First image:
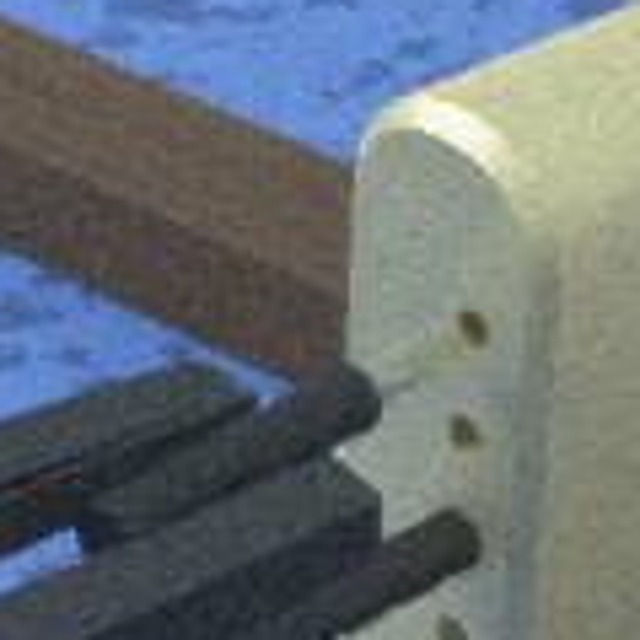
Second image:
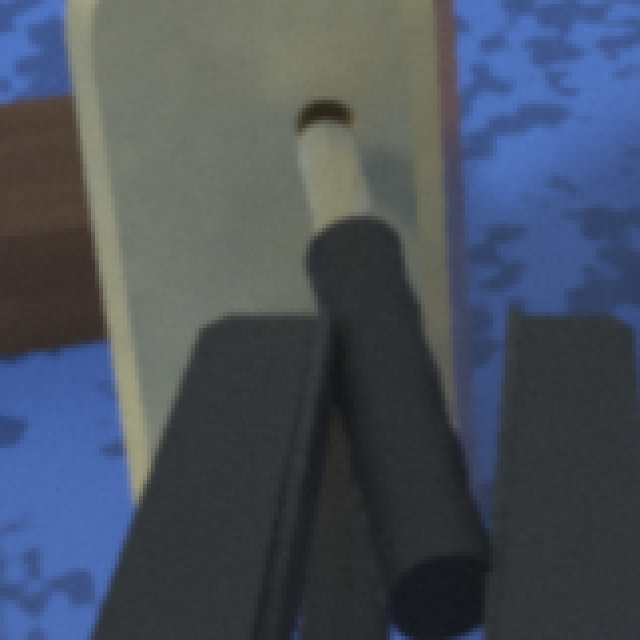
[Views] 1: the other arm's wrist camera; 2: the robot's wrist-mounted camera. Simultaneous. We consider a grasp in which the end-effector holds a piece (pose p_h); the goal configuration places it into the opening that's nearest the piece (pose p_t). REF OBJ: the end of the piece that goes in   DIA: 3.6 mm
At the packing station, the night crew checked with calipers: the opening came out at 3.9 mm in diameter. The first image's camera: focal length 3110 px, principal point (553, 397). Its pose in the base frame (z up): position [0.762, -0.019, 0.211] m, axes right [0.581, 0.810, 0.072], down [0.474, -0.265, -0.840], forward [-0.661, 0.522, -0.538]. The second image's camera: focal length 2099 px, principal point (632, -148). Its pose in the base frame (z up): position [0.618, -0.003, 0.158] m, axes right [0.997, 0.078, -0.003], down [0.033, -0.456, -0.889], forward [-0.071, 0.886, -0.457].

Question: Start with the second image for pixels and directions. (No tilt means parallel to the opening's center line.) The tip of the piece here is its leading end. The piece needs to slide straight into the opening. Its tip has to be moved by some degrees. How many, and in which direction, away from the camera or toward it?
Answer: 4 degrees, toward the camera.
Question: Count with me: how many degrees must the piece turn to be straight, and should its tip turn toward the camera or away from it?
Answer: 4 degrees, toward the camera.
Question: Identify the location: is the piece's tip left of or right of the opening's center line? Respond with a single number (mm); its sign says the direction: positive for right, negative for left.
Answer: 0
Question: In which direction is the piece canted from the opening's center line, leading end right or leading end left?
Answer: Left
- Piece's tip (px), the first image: (452, 339)
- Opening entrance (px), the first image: (472, 330)
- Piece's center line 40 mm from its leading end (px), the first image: (123, 531)
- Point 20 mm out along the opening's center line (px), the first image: (290, 418)
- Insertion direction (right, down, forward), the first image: [0.68, -0.35, 0.64]
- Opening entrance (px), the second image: (325, 124)
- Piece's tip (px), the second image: (324, 144)
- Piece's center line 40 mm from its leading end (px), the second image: (435, 569)
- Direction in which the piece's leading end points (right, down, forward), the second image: [-0.26, -0.38, 0.89]
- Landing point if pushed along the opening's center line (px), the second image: (325, 124)
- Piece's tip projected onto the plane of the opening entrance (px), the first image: (471, 330)
